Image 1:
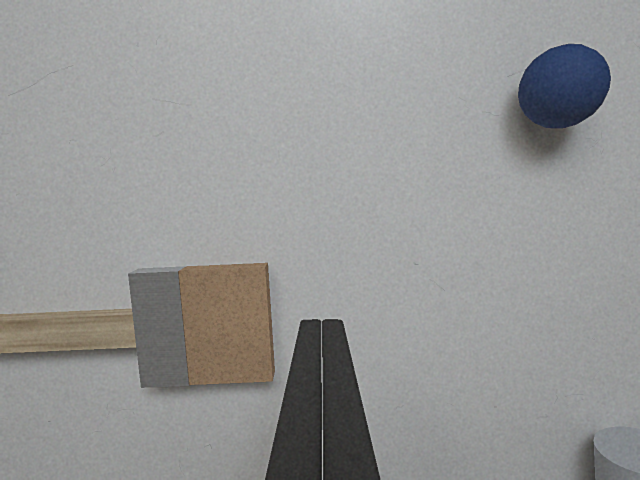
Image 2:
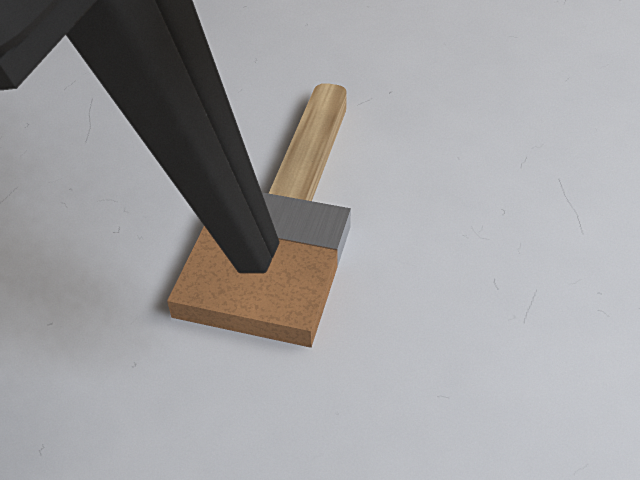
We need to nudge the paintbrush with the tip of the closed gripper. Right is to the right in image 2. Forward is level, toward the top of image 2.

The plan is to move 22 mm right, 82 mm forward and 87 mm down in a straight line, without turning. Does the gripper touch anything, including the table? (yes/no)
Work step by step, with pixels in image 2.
Path of the gripper's tip: (260, 259) to (329, 244)
Height above the table: 88 mm to 2 mm
After 104 mm, a finger hits the paintbrush at (316, 239).
Answer: yes
